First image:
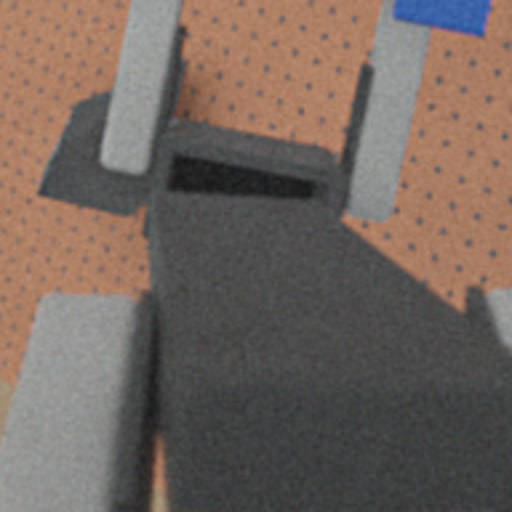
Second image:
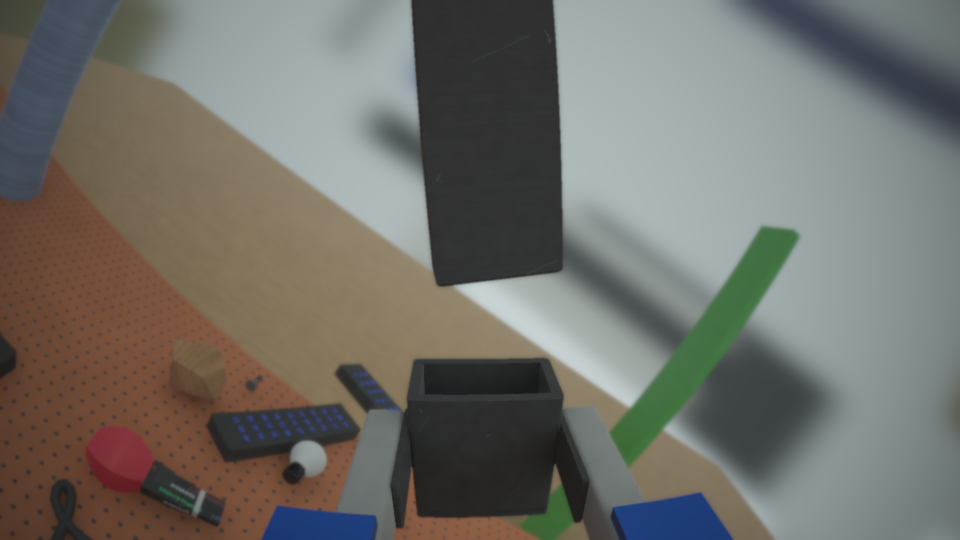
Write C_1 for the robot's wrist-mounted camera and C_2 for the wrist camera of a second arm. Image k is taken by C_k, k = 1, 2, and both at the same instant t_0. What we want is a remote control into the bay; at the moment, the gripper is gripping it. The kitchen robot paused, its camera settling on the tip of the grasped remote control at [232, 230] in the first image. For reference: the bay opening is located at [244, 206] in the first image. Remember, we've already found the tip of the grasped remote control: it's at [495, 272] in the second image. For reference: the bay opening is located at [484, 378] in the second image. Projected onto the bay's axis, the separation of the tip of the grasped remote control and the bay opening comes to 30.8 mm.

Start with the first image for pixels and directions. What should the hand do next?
Tilt the remote control's rear end 5.2° to the left and 2.1° toward the bottom of the picture, pivoting on its leading end. Turn it 7.5° clockwise, as seen from its rear end. Shift the remote control 2.2 mm to the right. Then push it straight in.
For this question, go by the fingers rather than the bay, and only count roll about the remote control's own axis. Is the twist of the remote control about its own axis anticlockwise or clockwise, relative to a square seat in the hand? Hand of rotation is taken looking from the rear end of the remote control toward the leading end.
Clockwise
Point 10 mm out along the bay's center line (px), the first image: [244, 214]
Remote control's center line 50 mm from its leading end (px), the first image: [260, 280]
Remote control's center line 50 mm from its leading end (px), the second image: [484, 68]
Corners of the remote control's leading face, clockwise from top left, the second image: [436, 271], [543, 259], [557, 272], [440, 287]
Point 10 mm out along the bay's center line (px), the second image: [484, 346]
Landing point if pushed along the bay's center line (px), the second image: [492, 378]
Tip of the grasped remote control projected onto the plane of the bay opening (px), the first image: [233, 204]
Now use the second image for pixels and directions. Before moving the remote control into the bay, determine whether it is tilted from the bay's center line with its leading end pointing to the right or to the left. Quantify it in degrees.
Right, 4.4°
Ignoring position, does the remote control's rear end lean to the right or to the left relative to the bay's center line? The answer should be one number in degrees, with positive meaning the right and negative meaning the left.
-4.4
